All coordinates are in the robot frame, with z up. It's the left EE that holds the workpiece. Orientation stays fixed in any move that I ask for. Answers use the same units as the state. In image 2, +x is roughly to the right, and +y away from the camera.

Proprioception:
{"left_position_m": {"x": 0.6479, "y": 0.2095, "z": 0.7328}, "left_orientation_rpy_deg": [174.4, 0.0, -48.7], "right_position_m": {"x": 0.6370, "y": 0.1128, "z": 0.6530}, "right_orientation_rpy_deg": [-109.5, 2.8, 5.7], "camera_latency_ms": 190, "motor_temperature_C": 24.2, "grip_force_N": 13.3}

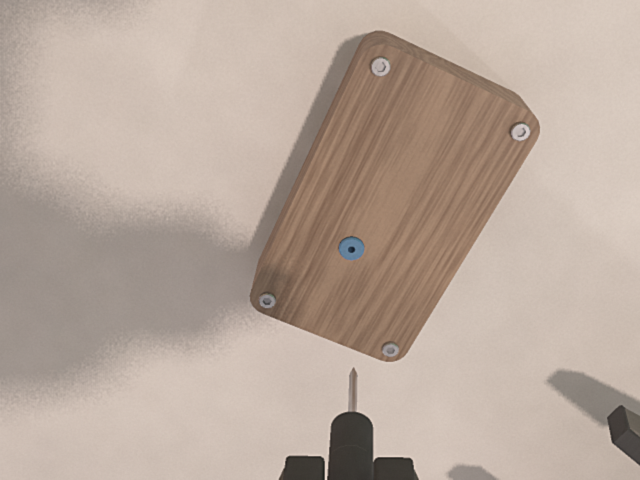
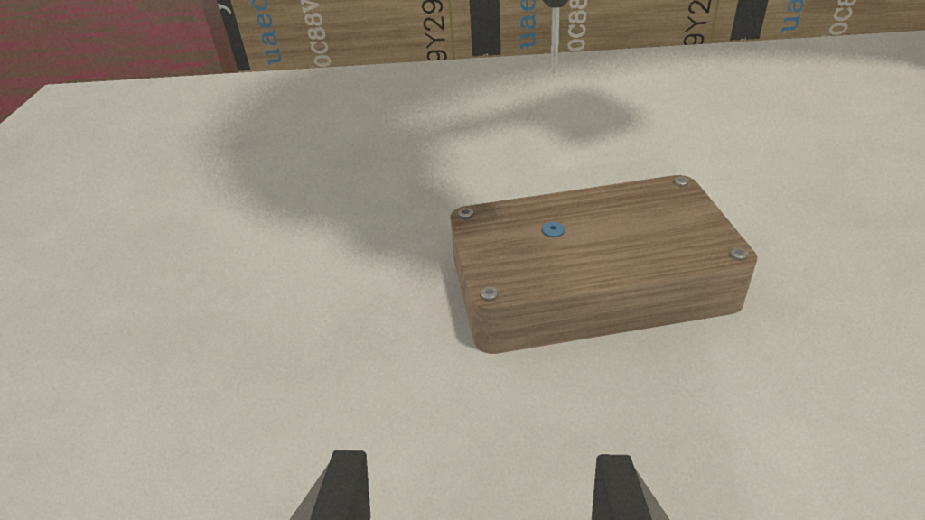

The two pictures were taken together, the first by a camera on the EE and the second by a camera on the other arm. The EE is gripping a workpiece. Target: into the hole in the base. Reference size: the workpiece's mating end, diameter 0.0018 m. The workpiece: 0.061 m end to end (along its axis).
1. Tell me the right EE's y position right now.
0.1128 m

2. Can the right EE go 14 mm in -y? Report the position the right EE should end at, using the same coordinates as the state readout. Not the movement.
{"x": 0.6370, "y": 0.0988, "z": 0.6530}
